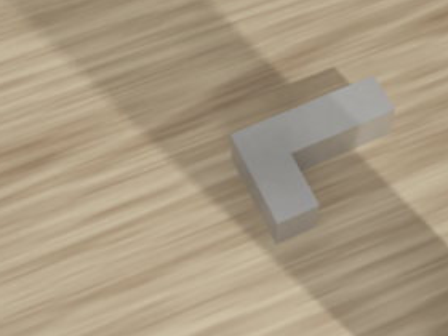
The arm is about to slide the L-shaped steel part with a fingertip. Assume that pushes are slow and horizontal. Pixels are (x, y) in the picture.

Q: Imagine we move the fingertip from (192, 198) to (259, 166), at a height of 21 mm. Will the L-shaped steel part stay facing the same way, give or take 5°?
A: Yes.
